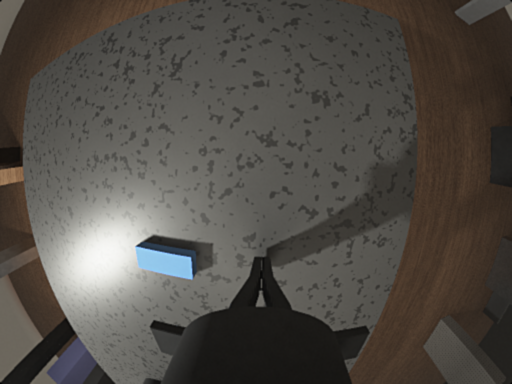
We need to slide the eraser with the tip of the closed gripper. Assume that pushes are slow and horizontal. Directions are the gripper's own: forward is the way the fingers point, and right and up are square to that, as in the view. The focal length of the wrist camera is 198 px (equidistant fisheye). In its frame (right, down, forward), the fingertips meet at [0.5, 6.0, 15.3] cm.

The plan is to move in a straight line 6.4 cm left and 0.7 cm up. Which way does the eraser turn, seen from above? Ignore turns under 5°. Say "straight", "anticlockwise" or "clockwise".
anticlockwise

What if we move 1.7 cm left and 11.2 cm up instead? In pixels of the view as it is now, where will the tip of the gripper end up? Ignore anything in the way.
[239, 120]
